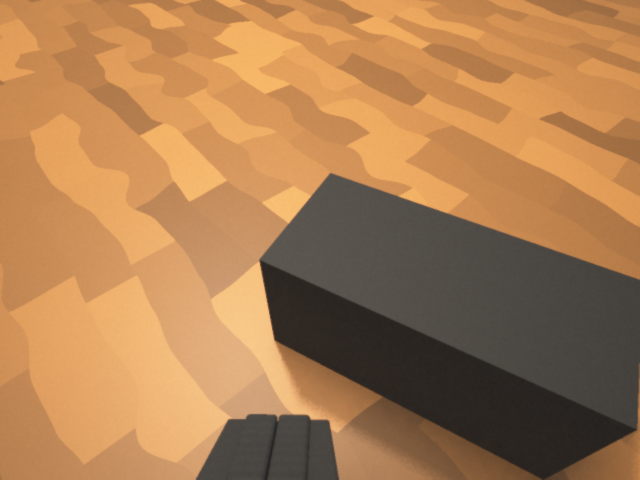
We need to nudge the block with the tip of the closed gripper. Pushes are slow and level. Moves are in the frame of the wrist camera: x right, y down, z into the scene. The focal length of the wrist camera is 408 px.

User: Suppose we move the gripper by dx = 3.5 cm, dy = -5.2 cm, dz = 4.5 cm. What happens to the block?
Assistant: It slides, and turns clockwise by about 40° (seen from above).

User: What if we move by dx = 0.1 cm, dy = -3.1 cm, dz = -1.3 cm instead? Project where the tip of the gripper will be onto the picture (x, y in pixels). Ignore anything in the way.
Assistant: [276, 325]

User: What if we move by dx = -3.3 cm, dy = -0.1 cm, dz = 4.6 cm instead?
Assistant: [197, 378]

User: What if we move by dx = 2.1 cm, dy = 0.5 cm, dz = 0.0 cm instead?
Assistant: [370, 466]

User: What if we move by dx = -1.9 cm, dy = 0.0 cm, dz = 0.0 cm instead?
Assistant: [197, 447]
